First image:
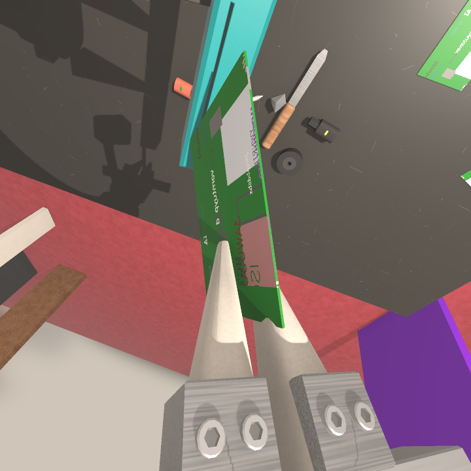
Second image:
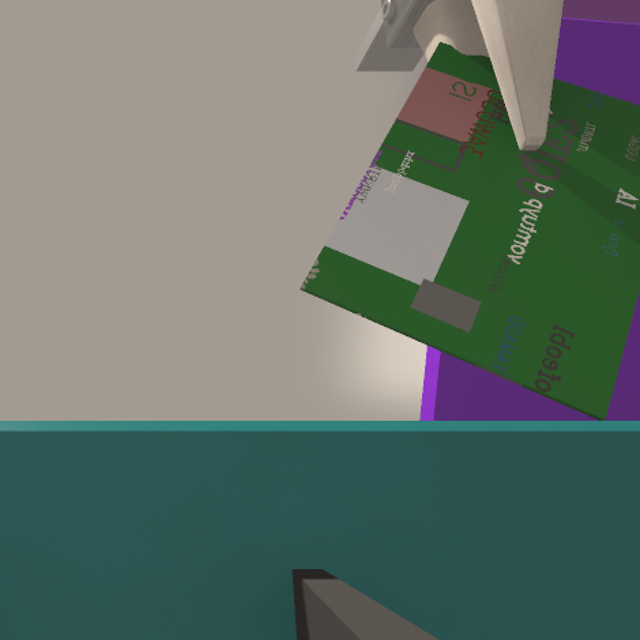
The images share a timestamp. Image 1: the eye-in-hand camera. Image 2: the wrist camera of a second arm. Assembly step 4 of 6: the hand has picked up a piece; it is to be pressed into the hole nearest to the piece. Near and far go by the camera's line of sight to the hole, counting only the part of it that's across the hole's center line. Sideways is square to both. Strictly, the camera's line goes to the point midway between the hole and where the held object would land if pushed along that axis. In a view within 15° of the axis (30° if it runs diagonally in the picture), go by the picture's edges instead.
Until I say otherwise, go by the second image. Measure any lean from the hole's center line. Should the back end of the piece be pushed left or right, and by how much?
Left, 20°
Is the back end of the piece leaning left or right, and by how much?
Right, 20°
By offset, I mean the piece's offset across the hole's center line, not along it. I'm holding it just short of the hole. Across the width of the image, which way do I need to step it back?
To the left.
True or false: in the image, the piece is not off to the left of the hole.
True
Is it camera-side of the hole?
No.
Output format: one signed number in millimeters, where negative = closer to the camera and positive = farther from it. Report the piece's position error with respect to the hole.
2.2
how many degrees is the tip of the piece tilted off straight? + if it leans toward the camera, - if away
+28°
